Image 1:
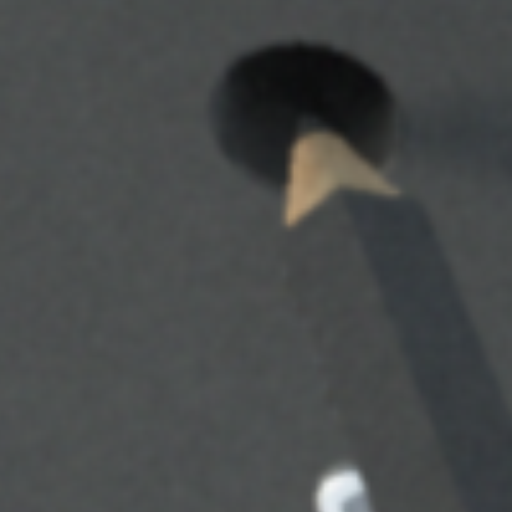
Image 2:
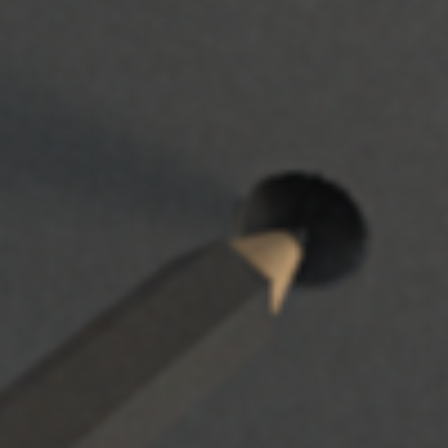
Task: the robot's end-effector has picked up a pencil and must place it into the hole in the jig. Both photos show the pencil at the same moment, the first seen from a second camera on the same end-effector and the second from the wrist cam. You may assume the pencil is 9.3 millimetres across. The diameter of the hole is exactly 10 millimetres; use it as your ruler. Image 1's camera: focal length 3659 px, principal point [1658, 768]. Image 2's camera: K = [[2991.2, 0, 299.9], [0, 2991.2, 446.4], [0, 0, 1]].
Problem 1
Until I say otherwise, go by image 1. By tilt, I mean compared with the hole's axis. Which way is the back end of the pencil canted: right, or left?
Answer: It's canted right.

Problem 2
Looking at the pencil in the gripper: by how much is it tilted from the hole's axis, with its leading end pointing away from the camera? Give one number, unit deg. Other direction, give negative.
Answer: -0.4

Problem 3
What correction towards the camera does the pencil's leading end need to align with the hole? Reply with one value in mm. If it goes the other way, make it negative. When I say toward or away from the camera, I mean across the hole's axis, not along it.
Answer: 0

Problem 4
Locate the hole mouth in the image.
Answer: [308, 121]

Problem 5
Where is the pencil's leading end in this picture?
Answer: [307, 121]

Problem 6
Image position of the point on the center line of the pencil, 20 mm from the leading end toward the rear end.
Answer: [389, 332]

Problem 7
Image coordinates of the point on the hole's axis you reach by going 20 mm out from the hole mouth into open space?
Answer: [283, 321]

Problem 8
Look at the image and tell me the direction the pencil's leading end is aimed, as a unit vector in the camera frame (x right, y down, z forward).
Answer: [-0.44, -0.67, 0.59]

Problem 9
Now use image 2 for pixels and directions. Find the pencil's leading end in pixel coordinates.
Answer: [300, 234]

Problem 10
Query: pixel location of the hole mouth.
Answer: [301, 231]

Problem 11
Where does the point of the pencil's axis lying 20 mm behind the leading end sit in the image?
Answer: [174, 336]

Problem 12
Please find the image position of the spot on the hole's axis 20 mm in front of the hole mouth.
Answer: [244, 369]

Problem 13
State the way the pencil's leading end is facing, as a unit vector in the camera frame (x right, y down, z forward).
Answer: [0.44, -0.42, 0.80]

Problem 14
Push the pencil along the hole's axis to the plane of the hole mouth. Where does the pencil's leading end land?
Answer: [300, 233]

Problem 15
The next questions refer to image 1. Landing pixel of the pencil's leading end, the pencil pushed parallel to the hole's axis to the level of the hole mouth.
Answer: [307, 119]
